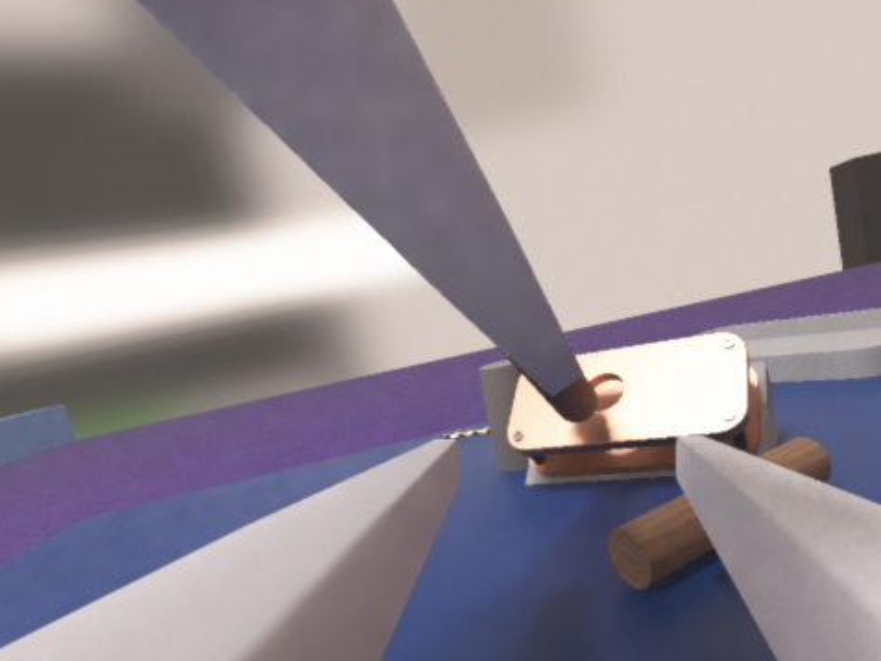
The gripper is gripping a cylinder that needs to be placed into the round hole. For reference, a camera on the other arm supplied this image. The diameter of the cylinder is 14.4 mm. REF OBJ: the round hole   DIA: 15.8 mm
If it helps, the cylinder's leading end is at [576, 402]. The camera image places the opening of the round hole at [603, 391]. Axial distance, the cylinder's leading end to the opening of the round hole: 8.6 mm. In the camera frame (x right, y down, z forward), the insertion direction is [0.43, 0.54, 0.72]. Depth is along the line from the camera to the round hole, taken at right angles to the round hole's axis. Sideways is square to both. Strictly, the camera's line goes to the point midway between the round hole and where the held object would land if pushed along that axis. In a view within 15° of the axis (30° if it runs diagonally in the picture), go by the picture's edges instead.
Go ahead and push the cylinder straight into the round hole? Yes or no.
No. Tilt the cylinder's rear end 16.8 degrees further from the camera, pivoting on its leading end. Move the cylinder 9.3 mm to the right and 4.4 mm further from the camera. Then guide it straight in.

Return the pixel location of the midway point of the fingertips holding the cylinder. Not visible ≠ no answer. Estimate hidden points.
[548, 357]

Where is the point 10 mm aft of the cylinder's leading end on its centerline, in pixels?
[568, 391]

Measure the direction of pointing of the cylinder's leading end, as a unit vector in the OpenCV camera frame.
[0.30, 0.34, 0.89]

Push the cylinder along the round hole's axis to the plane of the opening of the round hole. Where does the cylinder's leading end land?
[586, 415]

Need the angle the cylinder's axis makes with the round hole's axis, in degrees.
16.8 degrees

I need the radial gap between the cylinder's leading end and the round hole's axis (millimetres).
10.3 mm
